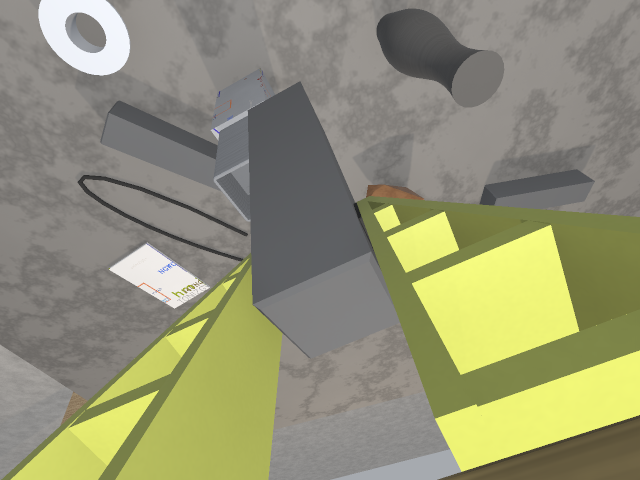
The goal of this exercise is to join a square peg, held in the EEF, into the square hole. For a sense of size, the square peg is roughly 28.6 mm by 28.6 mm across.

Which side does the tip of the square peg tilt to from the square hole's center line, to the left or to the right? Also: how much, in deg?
0°

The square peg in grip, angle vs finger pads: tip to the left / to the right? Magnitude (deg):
0°

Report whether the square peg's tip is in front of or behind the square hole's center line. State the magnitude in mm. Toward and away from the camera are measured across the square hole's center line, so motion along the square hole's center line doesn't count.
in front, 38.2 mm
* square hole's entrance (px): (257, 188)
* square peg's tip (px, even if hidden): (287, 120)
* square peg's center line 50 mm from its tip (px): (299, 169)
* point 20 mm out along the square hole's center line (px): (258, 209)
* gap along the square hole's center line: 1.0 mm
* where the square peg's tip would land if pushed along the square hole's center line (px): (287, 120)
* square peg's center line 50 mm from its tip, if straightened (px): (299, 169)
